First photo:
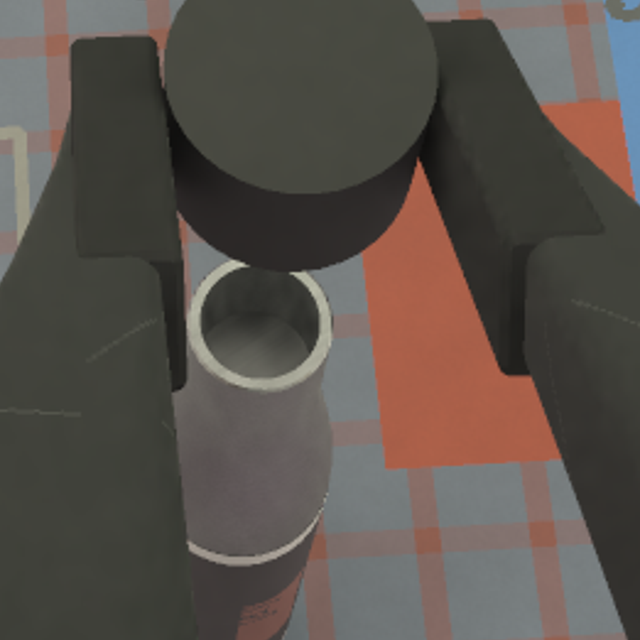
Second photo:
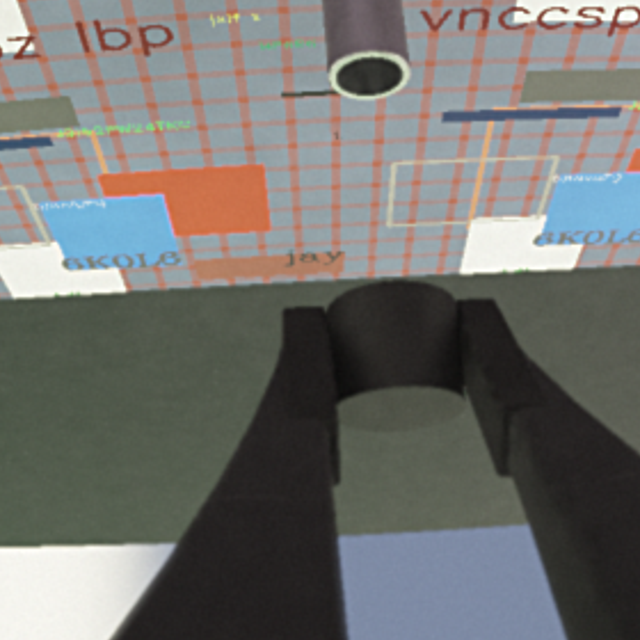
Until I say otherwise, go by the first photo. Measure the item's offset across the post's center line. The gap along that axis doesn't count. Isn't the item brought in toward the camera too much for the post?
Yes
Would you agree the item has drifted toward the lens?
Yes
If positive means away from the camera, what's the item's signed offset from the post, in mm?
-0.8 mm
